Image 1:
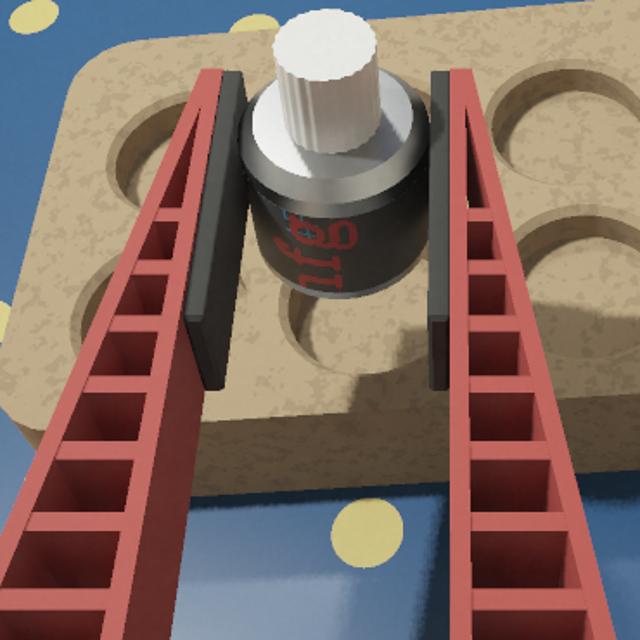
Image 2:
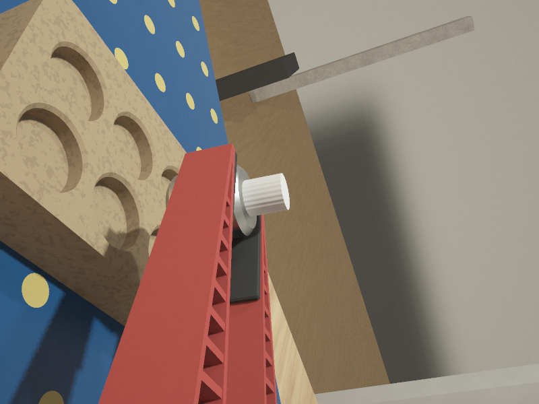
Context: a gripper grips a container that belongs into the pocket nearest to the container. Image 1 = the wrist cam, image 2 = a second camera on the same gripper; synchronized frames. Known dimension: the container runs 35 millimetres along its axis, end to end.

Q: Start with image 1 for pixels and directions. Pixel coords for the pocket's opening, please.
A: (371, 294)

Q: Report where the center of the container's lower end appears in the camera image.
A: (345, 235)

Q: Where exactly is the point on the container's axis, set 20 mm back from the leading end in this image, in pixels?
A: (334, 135)

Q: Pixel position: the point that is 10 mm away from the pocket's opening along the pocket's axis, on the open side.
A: (360, 255)

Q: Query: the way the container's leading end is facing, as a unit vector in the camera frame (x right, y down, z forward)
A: [0.00, 0.65, 0.76]

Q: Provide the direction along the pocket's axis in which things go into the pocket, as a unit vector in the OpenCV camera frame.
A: [0.10, 0.65, 0.75]

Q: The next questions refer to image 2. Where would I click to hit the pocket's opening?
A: (120, 212)

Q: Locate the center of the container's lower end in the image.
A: (178, 211)

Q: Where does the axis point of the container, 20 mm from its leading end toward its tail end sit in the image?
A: (237, 200)

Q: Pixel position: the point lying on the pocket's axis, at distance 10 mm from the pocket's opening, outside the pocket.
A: (145, 205)

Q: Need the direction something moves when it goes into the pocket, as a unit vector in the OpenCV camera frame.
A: [-0.93, 0.24, 0.28]

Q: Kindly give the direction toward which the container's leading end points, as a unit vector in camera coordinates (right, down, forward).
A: [-0.96, 0.18, 0.21]

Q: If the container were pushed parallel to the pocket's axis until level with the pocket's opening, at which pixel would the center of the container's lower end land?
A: (117, 228)

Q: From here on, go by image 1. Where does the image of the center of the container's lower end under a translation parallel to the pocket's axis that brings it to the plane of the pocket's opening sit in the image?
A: (372, 331)

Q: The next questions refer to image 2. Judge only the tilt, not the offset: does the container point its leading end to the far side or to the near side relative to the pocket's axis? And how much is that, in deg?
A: 4.1° to the near side

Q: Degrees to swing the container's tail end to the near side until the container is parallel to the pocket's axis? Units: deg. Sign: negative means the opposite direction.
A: 4.1

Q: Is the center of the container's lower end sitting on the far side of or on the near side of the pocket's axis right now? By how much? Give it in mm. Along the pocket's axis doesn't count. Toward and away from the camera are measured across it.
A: 4.4 mm to the near side

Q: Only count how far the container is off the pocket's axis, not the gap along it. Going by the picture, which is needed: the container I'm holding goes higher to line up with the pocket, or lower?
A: higher

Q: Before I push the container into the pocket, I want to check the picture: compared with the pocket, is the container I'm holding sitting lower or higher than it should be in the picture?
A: lower

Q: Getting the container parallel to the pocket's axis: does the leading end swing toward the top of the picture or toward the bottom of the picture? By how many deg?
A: 4.4° down

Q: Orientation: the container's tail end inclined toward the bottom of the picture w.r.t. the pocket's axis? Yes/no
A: yes
